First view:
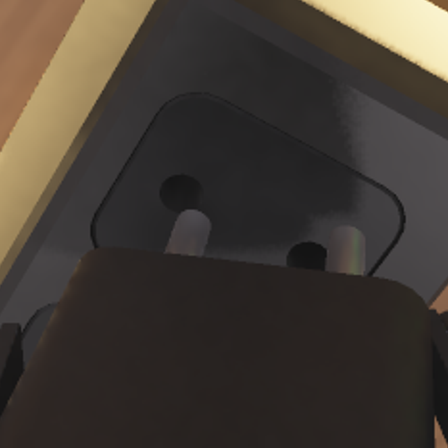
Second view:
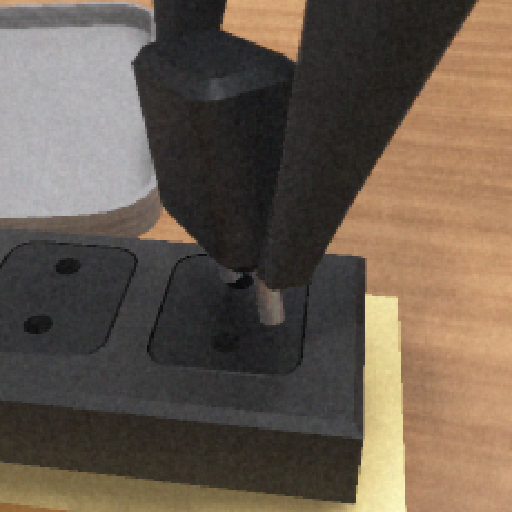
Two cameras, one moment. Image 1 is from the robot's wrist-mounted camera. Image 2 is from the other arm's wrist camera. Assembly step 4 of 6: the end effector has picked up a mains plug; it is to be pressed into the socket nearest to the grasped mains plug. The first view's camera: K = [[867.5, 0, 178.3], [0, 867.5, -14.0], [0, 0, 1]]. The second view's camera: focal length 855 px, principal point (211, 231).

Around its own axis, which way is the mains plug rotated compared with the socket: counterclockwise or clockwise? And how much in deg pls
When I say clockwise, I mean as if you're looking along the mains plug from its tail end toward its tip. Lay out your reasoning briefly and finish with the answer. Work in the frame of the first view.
Across its tip, its midline runs from (178, 219) to (365, 239)
Matched to the socket, that would run from (189, 180) to (349, 277)
So it's rolled about 32° counterclockwise
Answer: 32 deg counterclockwise
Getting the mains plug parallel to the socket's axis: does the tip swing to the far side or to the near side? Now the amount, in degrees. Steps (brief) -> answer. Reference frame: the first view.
If it were straight, the mains plug would be seen about 33° from end-on
It's seen about 39° from end-on
Its tail end leans 39 - 33 = 6° to the far side, so its tip points to the near side
Answer: 6 deg to the far side
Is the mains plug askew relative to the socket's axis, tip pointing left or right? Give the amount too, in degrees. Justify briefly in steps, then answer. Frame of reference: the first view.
Tip at (269, 229)
30 mm back along its center line: (223, 434)
If it were straight, that would be at (282, 417)
The difference has a component of 59.4 px left
At about 10.88 px/mm, that's 59.4 / 10.88 = 5.5 mm
Its tail end leans asin(5.5 / 30) = 11° that way, so its tip points right
Answer: 11 deg right
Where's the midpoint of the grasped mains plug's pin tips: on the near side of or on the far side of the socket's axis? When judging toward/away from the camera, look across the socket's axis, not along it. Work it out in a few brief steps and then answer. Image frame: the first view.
The first view: tip at (269, 229), socket at (245, 227)
The second view: tip at (251, 298), socket at (232, 310)
Let g be the gap along the axis, d the offset away from the first view's camera, and s the offset to the right in the first view
s ≈ 3.0 mm
In the first view it looks 0.2 mm out along the axis: 0.55 g + 0.84 d - 0.02 s = 0.2
In the second view it looks 2.2 mm out along the axis: 0.78 g - 0.27 d - 0.57 s = 2.2
Solving: g = 4.2 mm, d = -2.4 mm
Answer: Near side
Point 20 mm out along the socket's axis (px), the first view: (247, 333)
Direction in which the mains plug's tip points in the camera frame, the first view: [0.24, -0.39, 0.89]
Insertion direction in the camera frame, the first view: [0.06, -0.31, 0.95]
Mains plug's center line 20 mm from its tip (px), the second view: (234, 204)
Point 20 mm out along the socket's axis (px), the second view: (232, 224)
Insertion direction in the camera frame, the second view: [0.01, 0.83, 0.56]
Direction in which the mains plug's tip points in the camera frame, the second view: [0.16, 0.89, 0.43]
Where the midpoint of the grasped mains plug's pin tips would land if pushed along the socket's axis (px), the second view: (250, 315)
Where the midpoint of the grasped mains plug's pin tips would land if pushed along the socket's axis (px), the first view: (268, 210)
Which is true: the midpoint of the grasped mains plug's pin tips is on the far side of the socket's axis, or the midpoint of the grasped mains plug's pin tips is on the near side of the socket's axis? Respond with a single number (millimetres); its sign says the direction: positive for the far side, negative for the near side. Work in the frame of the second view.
-1.7
